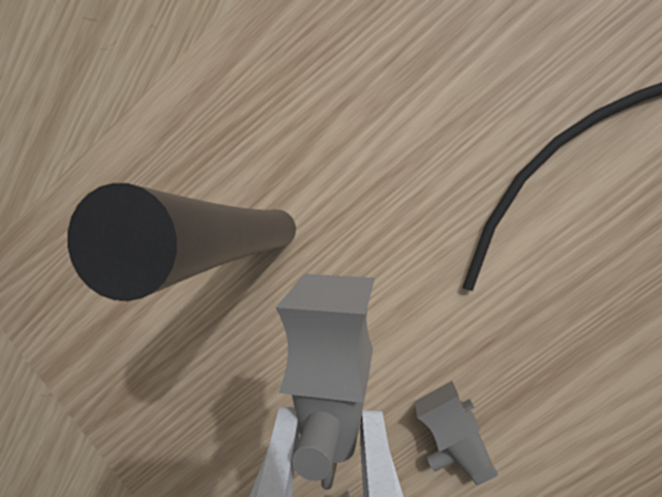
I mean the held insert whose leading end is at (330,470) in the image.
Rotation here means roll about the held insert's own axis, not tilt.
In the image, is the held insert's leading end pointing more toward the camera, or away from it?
away
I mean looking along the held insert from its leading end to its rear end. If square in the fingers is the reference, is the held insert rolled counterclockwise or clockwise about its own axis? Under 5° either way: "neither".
counterclockwise
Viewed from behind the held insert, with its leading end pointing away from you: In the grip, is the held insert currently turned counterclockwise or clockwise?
clockwise
